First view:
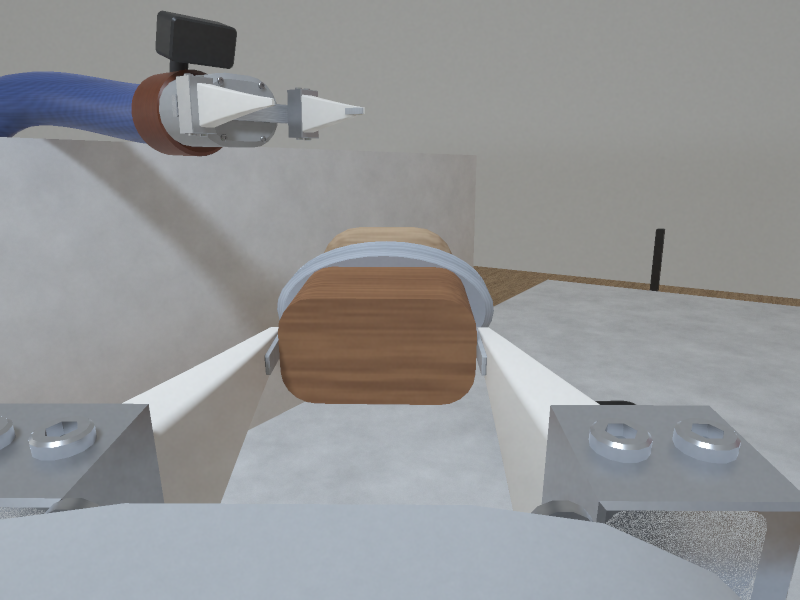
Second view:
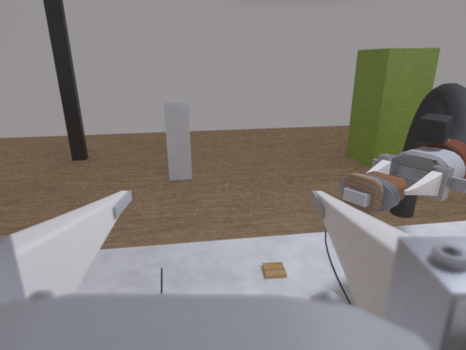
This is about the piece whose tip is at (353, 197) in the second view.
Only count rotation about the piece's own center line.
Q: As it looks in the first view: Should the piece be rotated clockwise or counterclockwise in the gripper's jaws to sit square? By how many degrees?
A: 0 deg

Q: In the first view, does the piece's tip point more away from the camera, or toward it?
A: Away
